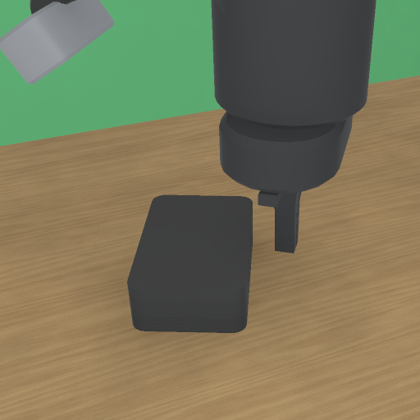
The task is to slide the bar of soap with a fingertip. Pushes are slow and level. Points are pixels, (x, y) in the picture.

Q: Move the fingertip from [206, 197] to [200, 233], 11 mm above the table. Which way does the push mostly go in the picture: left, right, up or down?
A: down

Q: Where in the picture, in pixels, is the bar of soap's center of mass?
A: [196, 258]

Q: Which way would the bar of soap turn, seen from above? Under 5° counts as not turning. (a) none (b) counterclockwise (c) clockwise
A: a
